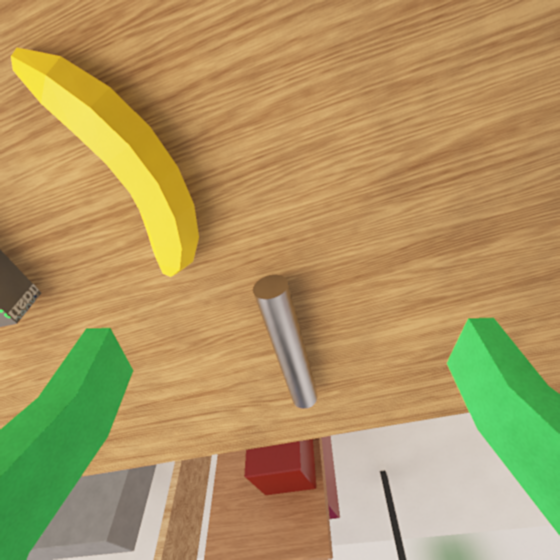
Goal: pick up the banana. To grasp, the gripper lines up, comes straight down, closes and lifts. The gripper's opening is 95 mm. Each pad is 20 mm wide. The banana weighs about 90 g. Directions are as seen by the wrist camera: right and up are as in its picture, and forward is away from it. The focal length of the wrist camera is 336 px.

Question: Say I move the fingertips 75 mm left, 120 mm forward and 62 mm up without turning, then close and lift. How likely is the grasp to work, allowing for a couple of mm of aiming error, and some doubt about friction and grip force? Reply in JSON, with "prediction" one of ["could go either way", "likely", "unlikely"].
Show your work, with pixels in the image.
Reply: Open fingertips: (94, 215) and (240, 210)
Their height above the table: 12 mm
Way in: clear.
The fingers overlap it by 18 mm from their tips.
Width at the pads: 35 mm
Once gripped, the pads press on it about 5° from head-on.
Weight: about 90 g
Center of mass: (140, 180), 23 mm horizontally from the middle of where it's gripped
The pads can hold that.
Answer: {"prediction": "likely"}

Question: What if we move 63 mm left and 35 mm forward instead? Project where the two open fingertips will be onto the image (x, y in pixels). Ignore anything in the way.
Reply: (3, 331) and (245, 325)

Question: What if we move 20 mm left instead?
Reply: (52, 351) and (384, 342)
